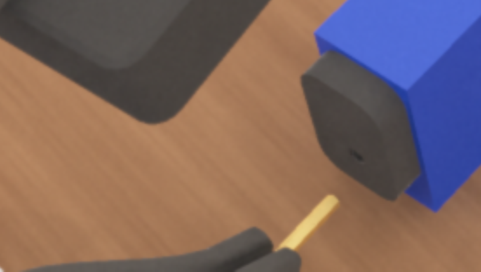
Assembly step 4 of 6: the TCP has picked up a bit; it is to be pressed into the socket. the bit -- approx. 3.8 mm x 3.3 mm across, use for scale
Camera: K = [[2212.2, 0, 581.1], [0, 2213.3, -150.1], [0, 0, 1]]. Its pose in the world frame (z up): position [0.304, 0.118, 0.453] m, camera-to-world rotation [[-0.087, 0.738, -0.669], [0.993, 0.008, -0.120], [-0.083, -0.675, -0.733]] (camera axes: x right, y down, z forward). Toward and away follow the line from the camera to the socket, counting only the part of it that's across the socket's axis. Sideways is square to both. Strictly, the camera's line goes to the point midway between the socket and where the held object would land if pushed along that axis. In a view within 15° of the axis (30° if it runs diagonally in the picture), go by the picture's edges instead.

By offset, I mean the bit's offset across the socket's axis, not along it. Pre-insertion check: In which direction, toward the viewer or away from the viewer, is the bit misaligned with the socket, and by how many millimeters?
Away from the viewer, 6 mm
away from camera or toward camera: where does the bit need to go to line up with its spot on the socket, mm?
toward camera, 6 mm
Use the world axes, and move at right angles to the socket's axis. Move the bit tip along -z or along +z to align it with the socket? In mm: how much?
+z, 7 mm
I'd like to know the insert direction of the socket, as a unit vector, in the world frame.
[-0.83, 0.55, 0.00]
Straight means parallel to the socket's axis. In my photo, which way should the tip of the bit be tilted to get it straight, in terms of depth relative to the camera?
Toward the camera
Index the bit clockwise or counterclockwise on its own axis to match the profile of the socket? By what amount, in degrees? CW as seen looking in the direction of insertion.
Unclear from this view: somewhere between 19° clockwise and 32° counterclockwise. I'd look again from closer, or from another side.
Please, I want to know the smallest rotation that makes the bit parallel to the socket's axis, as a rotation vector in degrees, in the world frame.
[3, 5, -5]
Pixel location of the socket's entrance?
(356, 156)
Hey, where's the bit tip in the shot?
(334, 199)
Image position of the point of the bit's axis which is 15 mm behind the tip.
(294, 242)
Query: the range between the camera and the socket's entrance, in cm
53.3 cm
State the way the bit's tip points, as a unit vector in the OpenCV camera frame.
[0.56, -0.57, 0.60]
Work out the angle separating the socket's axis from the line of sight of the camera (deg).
70°
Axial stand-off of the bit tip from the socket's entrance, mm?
9 mm
